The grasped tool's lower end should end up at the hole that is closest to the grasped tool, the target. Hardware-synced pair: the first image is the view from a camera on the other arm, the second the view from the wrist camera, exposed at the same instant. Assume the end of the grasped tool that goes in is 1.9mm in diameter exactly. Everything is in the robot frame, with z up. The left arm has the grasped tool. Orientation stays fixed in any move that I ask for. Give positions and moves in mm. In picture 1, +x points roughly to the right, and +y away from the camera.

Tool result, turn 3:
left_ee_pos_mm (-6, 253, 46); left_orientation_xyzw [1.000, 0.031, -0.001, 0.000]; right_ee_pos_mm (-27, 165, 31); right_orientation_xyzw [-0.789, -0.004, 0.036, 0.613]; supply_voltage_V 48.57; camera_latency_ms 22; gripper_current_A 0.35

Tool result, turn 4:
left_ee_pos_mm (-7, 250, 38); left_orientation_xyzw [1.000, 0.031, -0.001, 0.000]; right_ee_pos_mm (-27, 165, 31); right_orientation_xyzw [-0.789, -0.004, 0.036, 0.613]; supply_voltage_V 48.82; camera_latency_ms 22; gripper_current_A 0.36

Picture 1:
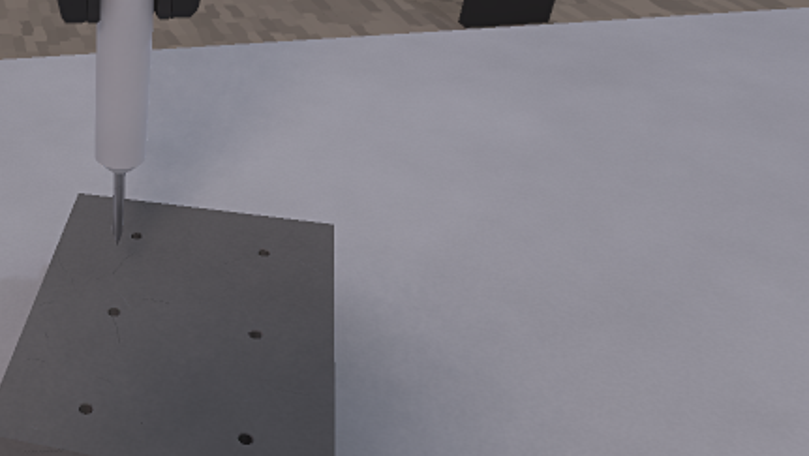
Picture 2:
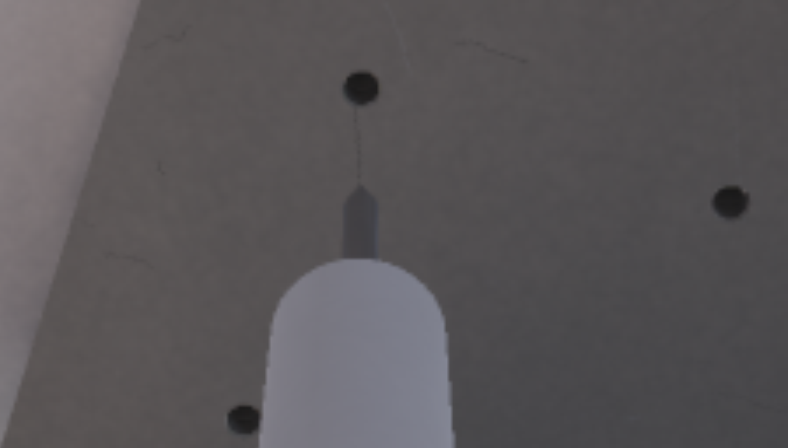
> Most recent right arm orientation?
[-0.789, -0.004, 0.036, 0.613]

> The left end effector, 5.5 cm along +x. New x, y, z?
(48, 250, 38)

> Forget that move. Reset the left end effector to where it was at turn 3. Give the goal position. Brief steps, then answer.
Now at (-7, 250, 38)
Move by (1, 3, 8)
x: -7 + 1 = -6
y: 250 + 3 = 253
z: 38 + 8 = 46
So: (-6, 253, 46)

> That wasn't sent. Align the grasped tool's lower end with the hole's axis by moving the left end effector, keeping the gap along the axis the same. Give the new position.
(-7, 250, 38)
